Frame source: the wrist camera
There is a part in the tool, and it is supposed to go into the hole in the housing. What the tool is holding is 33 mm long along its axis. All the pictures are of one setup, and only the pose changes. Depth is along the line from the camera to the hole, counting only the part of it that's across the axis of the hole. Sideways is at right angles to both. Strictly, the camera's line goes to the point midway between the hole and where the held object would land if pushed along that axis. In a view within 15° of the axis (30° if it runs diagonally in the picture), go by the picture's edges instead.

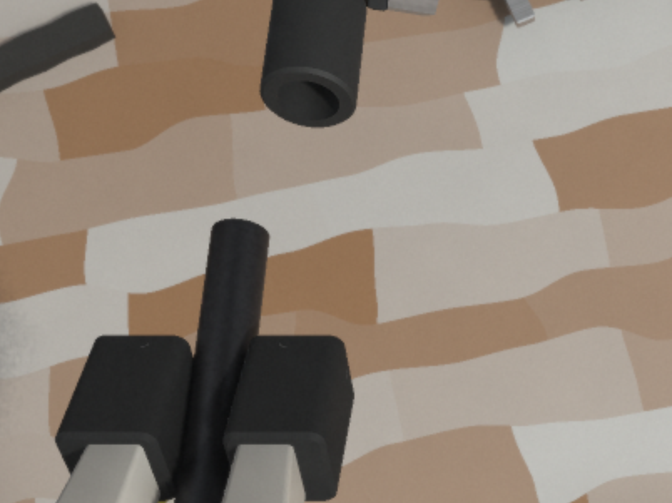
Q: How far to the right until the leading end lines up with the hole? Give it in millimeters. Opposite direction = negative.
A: 5

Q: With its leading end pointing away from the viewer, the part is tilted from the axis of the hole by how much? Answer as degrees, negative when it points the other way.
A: 0

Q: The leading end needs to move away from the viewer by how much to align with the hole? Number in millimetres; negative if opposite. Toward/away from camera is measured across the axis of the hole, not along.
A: -11
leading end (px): [240, 233]
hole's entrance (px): [308, 100]
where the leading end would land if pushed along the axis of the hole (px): [252, 150]
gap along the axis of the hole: 11 mm

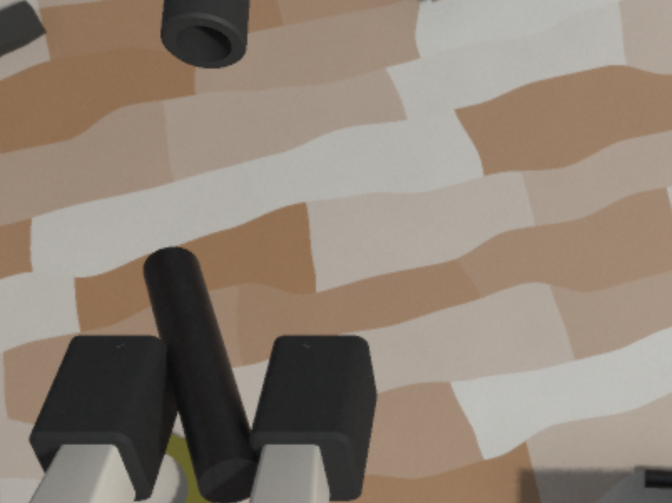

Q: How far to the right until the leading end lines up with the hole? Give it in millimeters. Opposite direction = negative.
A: 1

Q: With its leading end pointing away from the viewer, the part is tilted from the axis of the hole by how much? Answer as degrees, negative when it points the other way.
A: 25

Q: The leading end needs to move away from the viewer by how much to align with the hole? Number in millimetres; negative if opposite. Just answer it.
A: -1
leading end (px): [171, 269]
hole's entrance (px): [203, 44]
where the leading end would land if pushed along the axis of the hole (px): [191, 48]
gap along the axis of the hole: 30 mm

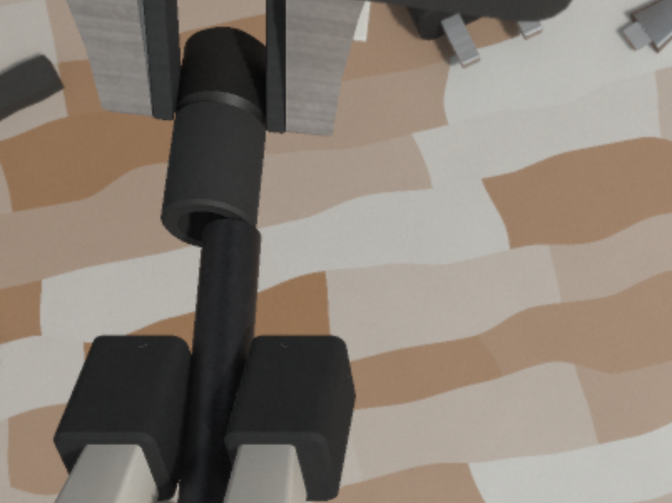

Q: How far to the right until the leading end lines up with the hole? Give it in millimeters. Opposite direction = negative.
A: -2

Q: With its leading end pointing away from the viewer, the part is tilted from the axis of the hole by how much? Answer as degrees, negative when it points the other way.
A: 1

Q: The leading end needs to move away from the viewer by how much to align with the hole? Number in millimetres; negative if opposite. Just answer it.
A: 1
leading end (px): [232, 234]
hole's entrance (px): [208, 227]
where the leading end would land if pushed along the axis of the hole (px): [233, 227]
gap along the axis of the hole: 1 mm

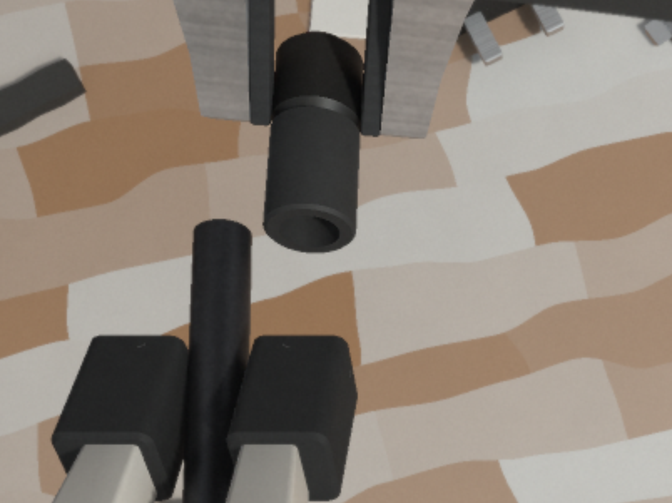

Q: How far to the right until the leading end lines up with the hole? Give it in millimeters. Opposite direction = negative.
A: 9

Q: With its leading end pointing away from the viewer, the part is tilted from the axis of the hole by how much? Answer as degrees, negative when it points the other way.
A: 1
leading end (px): [222, 234]
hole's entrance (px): [309, 231]
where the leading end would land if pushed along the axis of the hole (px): [223, 229]
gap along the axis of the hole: 1 mm

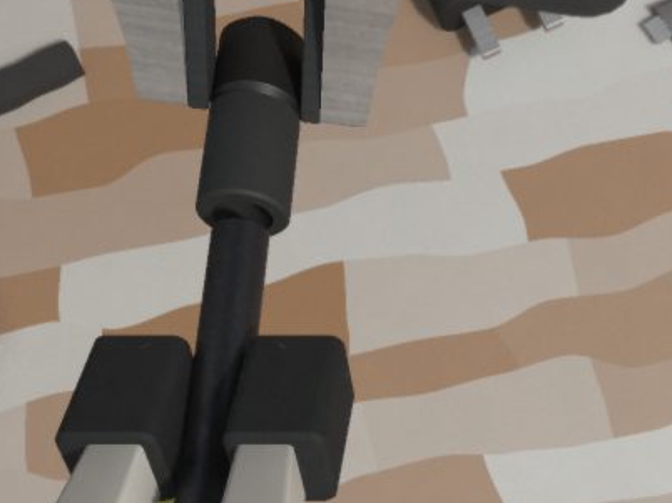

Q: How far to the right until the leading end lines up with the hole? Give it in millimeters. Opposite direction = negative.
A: 0

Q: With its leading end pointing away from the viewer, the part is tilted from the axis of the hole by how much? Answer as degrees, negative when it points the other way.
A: 0

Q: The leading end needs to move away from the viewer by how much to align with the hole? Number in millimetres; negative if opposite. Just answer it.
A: 0
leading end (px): [240, 233]
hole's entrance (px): [242, 217]
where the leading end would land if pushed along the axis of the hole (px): [242, 217]
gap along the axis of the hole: 2 mm

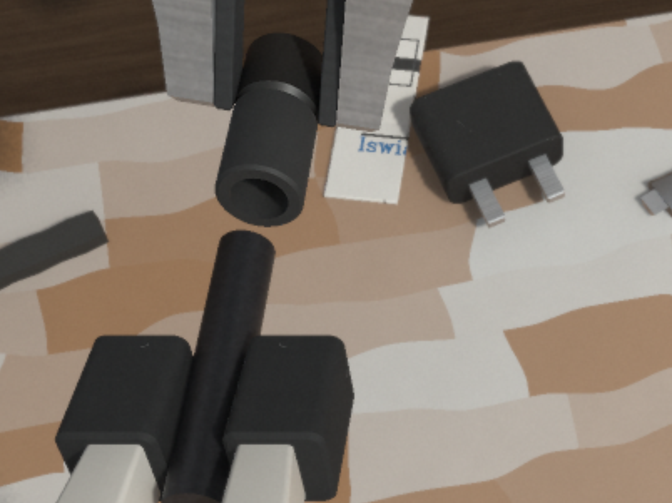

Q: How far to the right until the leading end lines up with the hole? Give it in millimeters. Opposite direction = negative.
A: 0

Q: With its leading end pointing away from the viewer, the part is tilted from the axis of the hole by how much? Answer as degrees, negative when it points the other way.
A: 0

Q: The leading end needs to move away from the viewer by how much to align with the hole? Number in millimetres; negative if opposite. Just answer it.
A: 0
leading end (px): [247, 249]
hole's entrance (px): [259, 199]
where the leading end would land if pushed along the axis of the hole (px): [257, 199]
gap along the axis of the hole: 7 mm

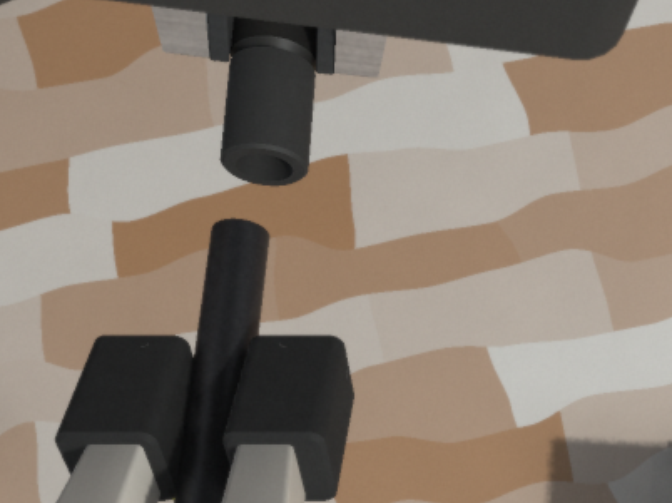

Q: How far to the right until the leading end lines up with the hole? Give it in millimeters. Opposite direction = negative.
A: 2

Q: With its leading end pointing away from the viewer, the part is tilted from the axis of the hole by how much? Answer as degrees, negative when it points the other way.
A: 6

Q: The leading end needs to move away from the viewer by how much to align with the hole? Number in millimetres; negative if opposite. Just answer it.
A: 7
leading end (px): [240, 233]
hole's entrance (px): [264, 167]
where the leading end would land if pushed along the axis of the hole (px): [249, 137]
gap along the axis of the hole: 11 mm

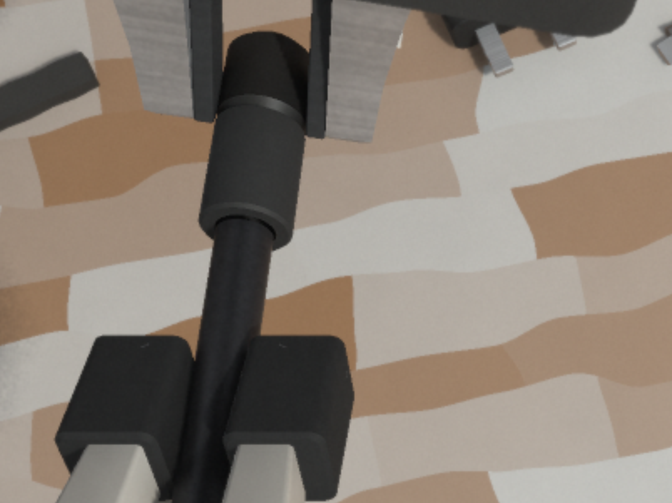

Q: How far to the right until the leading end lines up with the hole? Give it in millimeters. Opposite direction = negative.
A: 0

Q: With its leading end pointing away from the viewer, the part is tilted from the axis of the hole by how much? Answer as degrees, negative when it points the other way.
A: 0

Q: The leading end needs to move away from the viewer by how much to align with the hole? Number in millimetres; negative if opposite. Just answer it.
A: 0
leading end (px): [244, 234]
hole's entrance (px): [245, 231]
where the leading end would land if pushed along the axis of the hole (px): [245, 230]
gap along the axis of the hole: 0 mm
